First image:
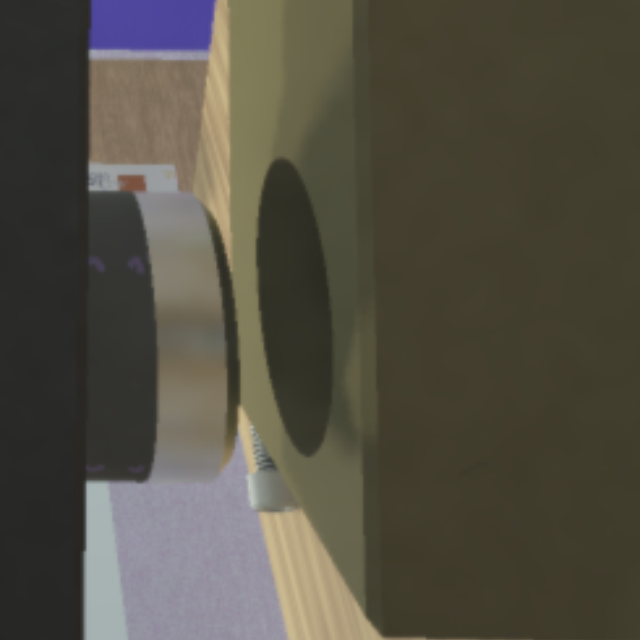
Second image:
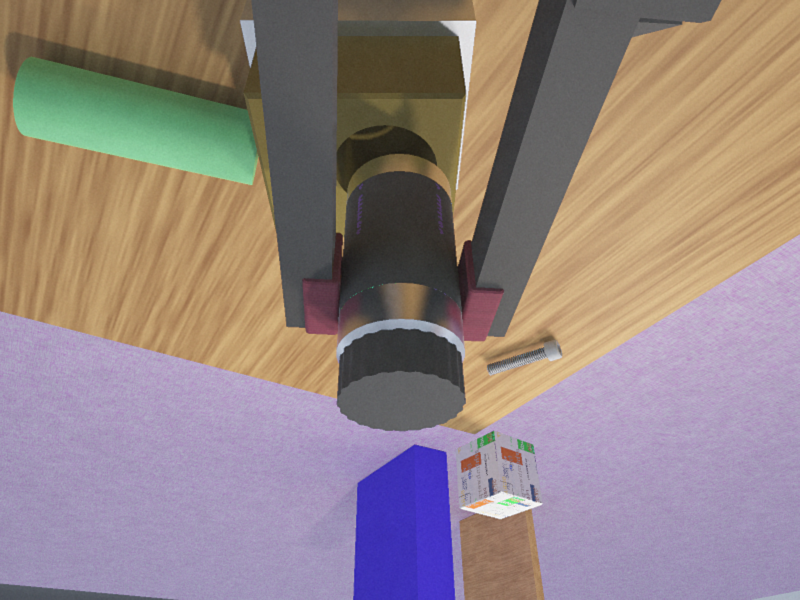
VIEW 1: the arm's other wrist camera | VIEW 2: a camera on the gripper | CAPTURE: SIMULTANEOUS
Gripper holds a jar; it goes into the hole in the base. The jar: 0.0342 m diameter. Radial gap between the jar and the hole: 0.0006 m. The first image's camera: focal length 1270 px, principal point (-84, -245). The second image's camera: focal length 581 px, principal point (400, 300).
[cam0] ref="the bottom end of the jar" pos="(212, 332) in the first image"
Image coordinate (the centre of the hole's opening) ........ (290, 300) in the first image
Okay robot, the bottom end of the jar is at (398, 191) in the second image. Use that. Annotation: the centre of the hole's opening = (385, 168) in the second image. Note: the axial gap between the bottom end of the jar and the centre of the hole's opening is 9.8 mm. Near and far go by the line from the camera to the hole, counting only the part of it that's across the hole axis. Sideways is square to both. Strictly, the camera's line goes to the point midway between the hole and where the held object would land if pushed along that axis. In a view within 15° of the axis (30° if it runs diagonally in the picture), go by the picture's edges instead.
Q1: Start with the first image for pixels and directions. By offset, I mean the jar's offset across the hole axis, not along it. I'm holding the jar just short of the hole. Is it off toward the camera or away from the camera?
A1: It's off away from the camera.
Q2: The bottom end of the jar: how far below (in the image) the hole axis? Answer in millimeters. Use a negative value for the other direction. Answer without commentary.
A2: +4
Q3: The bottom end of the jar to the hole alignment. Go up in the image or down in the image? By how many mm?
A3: Up, 4 mm
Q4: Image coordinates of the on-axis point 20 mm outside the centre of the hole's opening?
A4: (134, 297)
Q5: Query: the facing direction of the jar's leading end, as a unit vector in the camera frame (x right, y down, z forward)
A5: [1.00, 0.01, -0.02]
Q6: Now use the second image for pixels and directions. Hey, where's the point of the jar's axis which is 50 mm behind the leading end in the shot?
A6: (400, 312)
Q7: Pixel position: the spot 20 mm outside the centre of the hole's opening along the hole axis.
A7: (385, 209)
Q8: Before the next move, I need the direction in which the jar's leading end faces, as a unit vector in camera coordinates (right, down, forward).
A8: [-0.01, -0.79, 0.61]
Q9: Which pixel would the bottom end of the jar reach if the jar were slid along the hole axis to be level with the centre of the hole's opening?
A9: (398, 172)
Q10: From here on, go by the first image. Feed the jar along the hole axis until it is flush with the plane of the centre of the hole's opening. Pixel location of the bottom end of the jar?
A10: (288, 333)
